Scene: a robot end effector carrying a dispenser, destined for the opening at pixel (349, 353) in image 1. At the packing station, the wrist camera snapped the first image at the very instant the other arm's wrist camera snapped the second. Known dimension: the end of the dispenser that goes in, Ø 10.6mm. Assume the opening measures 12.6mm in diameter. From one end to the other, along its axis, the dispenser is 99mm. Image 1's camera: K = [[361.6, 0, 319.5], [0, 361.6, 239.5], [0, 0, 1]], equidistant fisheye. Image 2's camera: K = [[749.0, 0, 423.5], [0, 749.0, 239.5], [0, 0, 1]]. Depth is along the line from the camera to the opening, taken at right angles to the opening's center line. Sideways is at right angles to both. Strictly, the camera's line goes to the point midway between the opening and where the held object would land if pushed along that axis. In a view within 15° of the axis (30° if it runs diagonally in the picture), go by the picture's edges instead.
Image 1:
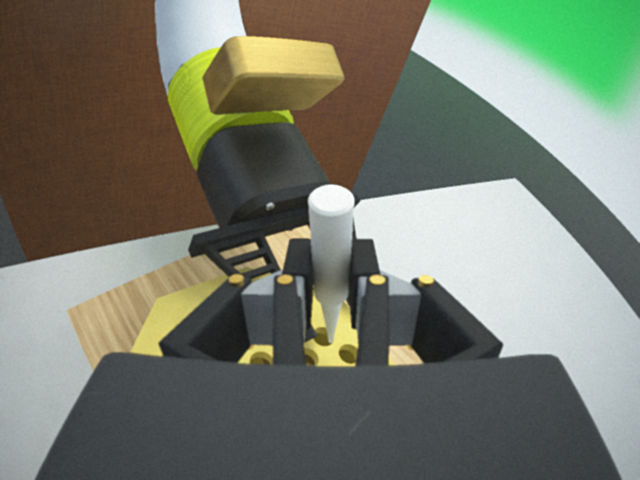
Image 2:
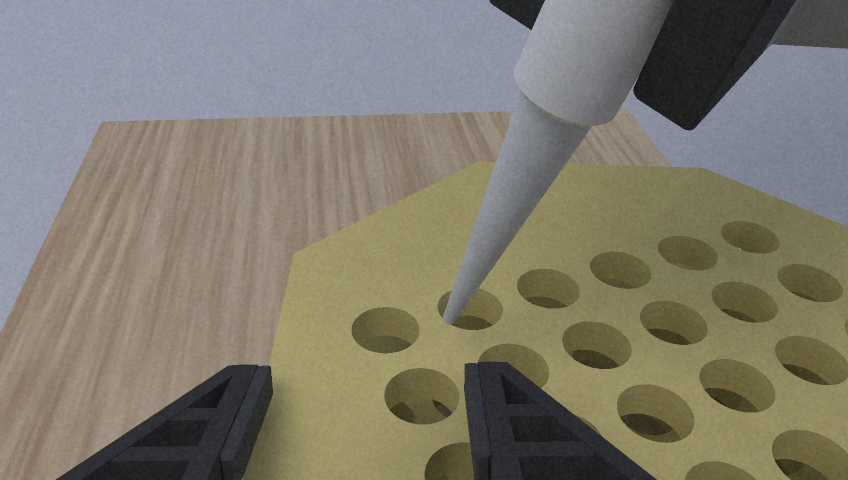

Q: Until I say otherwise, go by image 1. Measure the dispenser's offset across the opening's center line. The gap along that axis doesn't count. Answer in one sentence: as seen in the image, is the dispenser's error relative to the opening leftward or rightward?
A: Its error is leftward.
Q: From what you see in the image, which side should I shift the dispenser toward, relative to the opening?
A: The right
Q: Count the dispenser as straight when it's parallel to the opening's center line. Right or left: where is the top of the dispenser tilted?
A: left
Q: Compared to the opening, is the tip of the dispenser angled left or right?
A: Right.
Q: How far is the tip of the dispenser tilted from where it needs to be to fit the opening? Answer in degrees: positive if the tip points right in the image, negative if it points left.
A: +13°
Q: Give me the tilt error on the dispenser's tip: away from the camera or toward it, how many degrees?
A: Away from the camera, 12°
